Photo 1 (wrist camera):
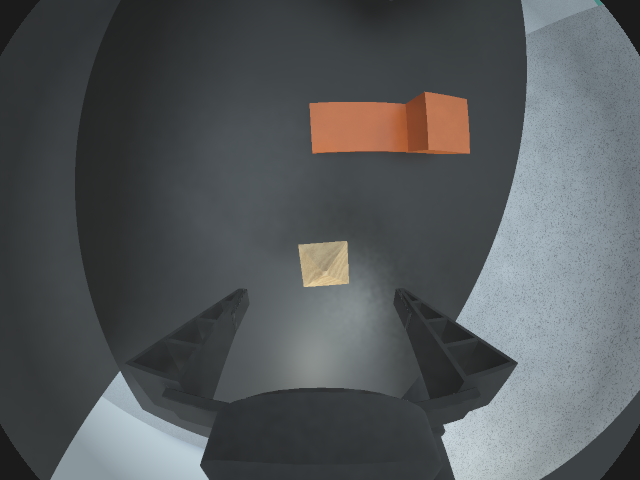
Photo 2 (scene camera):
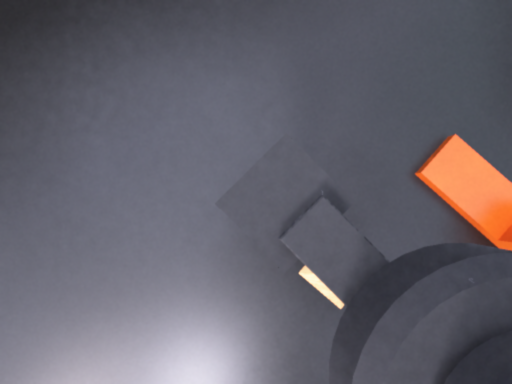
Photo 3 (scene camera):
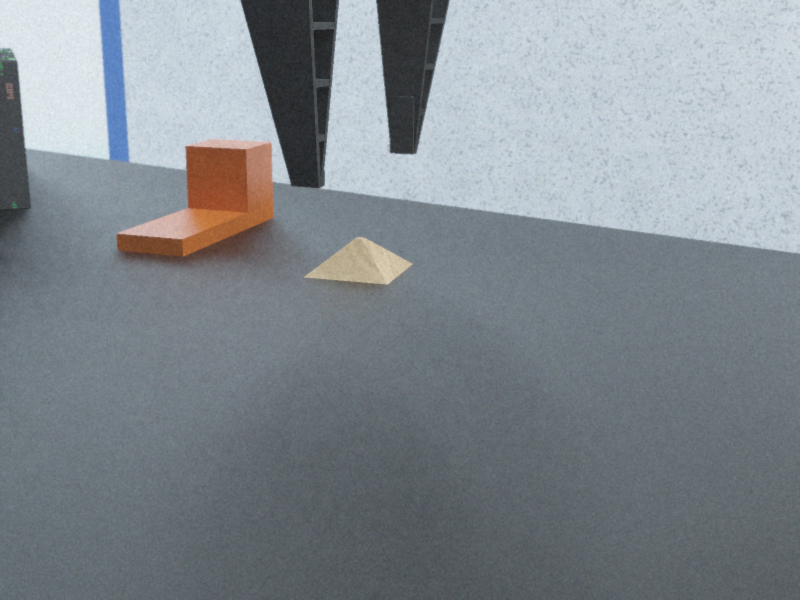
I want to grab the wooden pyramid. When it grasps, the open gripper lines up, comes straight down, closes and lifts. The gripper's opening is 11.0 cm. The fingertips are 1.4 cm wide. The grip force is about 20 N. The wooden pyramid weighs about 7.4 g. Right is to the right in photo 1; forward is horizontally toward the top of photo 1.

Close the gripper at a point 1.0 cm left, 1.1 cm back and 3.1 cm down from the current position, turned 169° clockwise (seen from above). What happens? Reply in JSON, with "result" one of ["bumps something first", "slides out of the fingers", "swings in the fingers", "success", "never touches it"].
{"result": "never touches it"}
